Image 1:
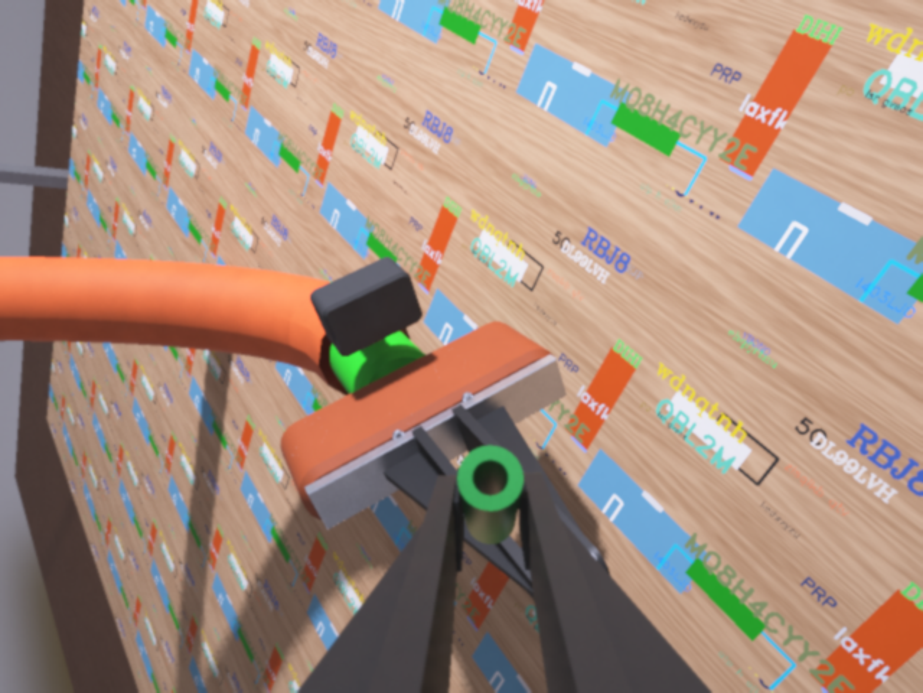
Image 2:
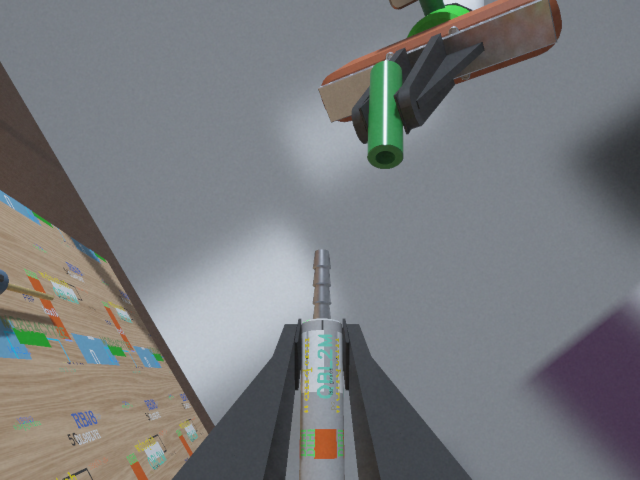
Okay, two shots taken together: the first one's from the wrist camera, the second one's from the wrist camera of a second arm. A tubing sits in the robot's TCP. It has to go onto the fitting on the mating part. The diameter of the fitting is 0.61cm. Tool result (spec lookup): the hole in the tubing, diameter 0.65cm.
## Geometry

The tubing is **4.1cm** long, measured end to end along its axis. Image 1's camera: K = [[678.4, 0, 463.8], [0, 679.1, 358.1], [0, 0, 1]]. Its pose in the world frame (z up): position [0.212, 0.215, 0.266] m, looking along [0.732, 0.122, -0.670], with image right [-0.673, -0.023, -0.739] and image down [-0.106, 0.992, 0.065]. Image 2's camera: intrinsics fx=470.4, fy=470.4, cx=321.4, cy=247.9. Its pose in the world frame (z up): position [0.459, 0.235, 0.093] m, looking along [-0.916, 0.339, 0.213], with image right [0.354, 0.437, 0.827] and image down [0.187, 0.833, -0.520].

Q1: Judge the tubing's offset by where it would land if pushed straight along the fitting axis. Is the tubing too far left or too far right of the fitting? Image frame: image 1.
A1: left
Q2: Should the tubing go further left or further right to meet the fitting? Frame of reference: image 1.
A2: right
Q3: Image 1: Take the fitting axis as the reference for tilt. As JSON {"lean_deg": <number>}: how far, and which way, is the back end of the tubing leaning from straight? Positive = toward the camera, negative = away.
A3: {"lean_deg": 9}
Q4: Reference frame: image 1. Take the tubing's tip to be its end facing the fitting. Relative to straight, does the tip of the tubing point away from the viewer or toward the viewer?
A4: away
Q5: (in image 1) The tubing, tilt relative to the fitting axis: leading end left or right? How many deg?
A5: left, 3 deg
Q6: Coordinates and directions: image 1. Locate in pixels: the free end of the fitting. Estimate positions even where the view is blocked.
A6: (588, 560)
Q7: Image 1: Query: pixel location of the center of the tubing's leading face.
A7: (490, 518)
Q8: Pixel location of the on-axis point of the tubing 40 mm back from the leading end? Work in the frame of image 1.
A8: (490, 479)
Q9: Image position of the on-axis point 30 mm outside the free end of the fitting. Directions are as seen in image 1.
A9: (602, 522)
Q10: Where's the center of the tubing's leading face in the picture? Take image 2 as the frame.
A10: (385, 157)
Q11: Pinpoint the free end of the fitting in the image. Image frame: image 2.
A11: (321, 251)
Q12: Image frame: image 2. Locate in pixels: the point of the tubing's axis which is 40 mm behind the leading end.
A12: (386, 76)
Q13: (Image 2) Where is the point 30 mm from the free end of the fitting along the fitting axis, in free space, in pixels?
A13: (321, 174)
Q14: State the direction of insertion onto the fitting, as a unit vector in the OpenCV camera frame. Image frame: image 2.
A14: [0.00, 0.92, -0.38]
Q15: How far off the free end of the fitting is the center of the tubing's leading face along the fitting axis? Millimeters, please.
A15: 27.1 mm
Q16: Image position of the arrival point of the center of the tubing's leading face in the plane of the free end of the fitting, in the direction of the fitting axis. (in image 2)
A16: (389, 233)
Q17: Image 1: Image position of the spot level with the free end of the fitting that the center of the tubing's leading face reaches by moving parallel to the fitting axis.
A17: (492, 553)
